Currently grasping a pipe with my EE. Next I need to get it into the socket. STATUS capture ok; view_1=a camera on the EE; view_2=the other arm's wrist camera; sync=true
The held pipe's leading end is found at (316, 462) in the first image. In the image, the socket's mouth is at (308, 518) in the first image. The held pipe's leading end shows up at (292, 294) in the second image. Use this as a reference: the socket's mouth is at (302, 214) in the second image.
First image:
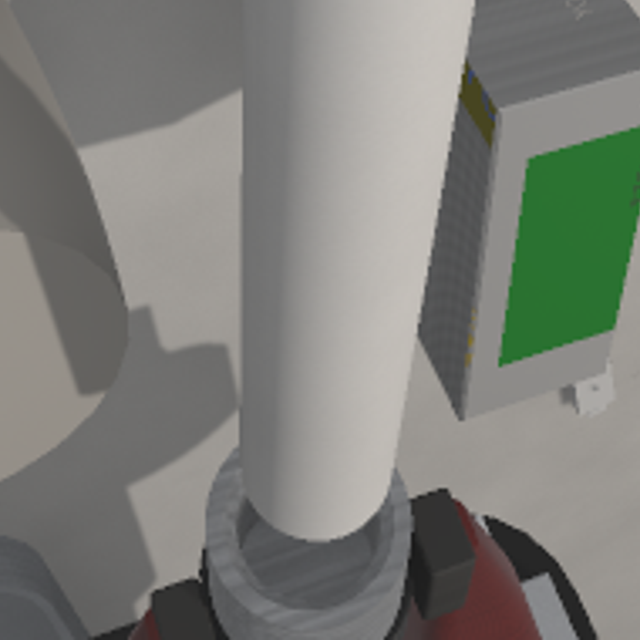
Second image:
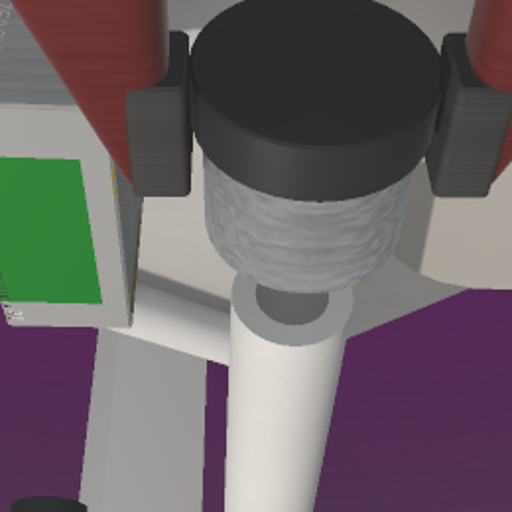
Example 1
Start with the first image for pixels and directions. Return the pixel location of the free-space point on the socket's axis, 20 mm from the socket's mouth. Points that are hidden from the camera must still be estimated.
(310, 460)
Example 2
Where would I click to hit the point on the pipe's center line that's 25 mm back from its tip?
(323, 376)
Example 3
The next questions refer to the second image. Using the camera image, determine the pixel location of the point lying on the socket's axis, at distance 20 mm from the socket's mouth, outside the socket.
(295, 292)
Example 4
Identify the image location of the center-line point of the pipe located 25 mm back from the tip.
(283, 374)
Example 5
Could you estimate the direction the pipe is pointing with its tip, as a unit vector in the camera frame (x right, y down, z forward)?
[0.04, -0.71, -0.70]
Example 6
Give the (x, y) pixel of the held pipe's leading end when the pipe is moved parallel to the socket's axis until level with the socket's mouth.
(298, 216)
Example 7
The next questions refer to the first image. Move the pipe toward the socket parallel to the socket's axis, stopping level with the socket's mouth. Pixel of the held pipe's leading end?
(313, 520)
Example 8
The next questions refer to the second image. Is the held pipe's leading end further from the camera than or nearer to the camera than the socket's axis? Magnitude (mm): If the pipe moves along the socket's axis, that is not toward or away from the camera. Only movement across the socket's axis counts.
Nearer, 0.5 mm
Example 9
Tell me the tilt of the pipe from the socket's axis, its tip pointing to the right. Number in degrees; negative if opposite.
1
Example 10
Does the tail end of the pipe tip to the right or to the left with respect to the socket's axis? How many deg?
Left, 1 degree
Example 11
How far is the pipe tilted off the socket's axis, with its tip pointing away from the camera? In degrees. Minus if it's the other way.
0
